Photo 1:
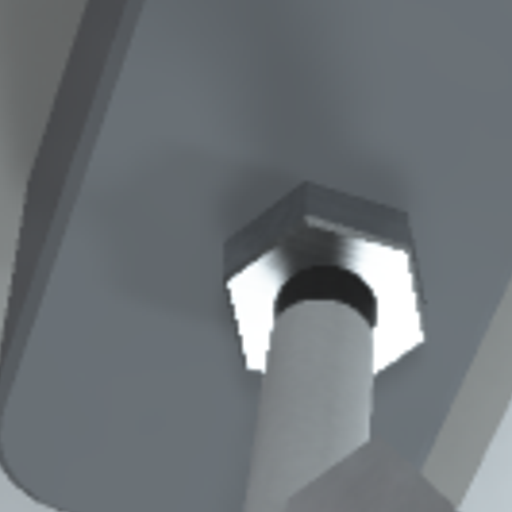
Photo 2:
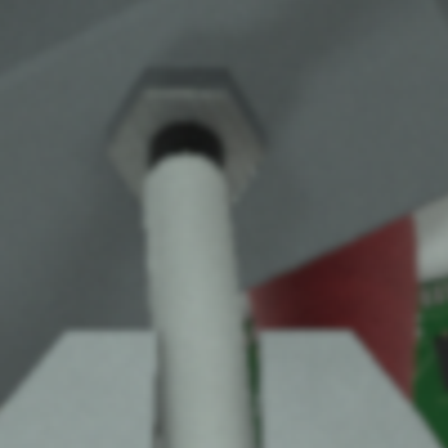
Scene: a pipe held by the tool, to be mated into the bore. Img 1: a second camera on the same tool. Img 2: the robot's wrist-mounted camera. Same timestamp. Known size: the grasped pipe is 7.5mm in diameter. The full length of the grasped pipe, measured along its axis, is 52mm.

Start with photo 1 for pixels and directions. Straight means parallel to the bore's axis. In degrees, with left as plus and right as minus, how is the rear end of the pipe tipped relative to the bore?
+4°
